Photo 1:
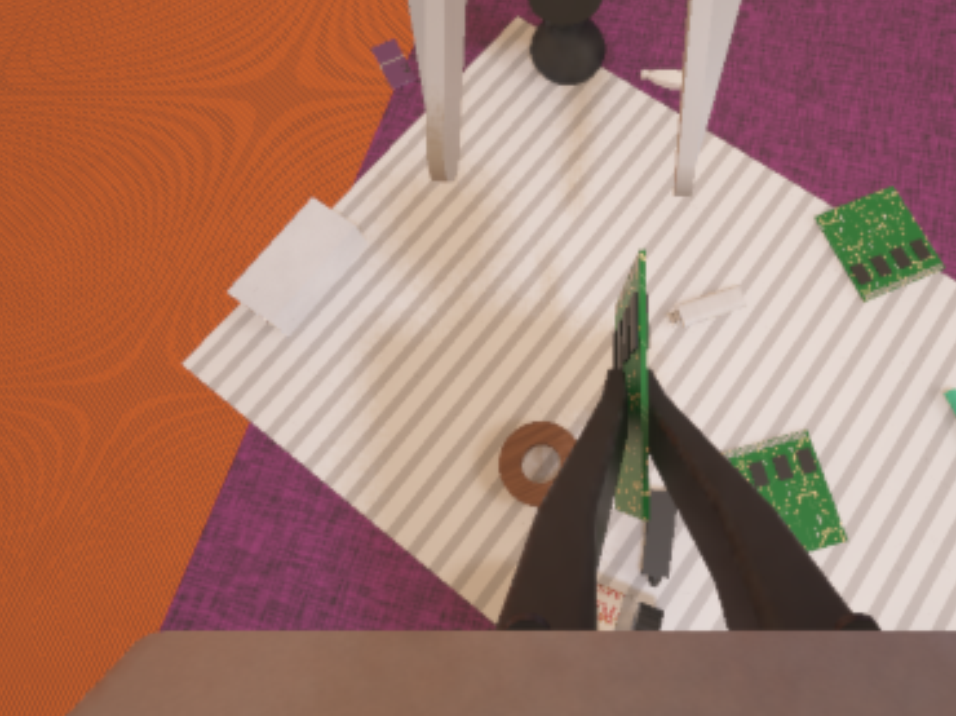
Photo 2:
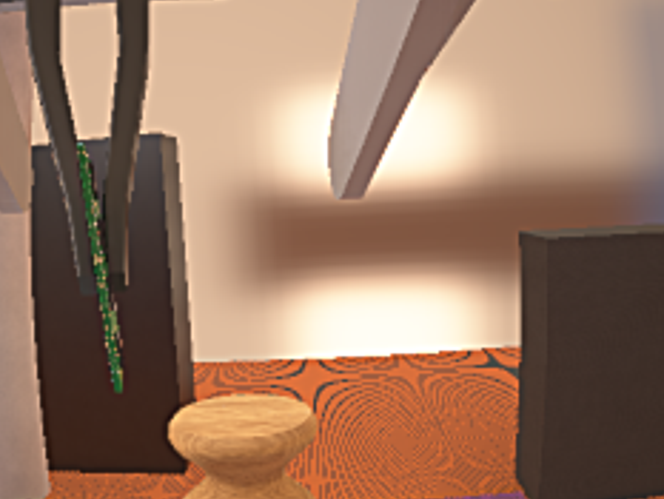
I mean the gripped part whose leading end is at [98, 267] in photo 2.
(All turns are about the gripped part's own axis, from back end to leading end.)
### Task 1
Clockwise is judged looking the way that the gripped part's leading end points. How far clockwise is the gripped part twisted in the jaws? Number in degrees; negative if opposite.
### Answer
+4.1
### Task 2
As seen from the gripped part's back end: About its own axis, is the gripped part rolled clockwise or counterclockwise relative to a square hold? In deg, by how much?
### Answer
4.1 deg clockwise
